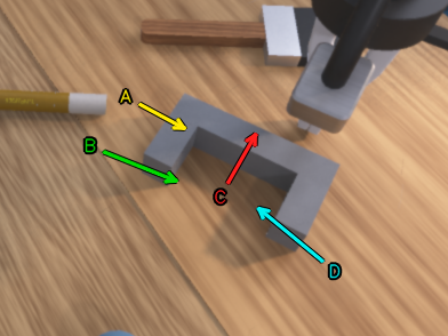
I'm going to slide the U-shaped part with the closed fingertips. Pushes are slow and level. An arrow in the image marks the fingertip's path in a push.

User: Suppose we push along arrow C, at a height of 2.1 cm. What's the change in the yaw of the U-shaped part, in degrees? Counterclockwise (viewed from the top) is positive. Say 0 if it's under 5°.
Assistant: 0

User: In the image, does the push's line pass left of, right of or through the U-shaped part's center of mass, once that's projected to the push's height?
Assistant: Through it

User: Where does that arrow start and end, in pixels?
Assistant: From [228, 182] to [255, 134]
